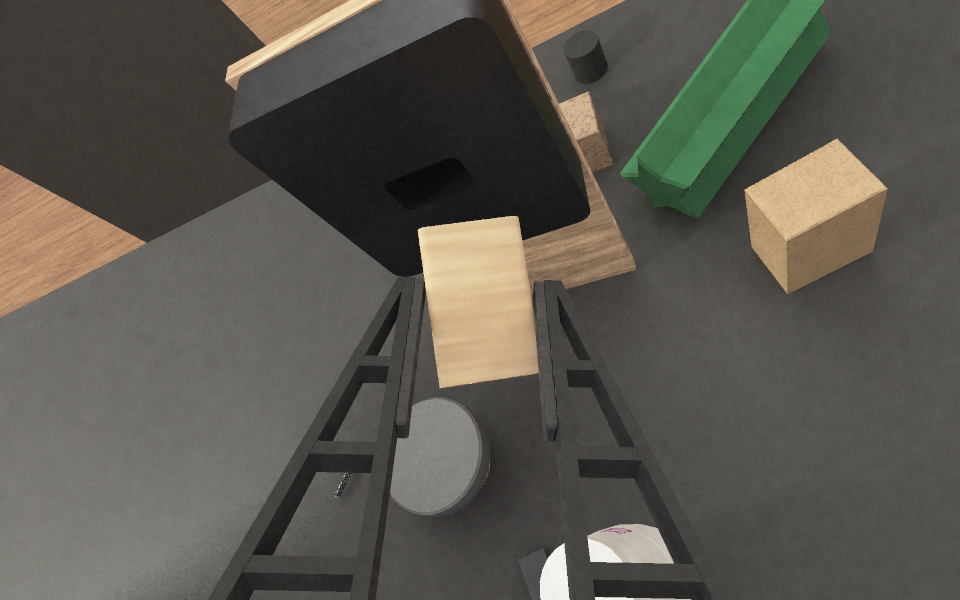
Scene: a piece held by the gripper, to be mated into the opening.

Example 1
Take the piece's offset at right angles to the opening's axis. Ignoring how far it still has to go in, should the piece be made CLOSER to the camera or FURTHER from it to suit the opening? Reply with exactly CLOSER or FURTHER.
FURTHER
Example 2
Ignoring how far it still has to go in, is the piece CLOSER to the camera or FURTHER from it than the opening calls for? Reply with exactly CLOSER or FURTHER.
CLOSER
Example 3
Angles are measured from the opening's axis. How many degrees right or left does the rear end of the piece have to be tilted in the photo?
5° left.
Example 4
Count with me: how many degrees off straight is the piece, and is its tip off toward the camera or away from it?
19 degrees, toward the camera.
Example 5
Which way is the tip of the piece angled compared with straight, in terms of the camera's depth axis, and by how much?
Toward the camera, 19°
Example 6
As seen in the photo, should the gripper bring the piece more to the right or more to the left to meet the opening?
It should bring it more to the left.
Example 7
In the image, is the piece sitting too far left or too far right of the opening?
Right
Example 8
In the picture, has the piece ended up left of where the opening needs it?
No
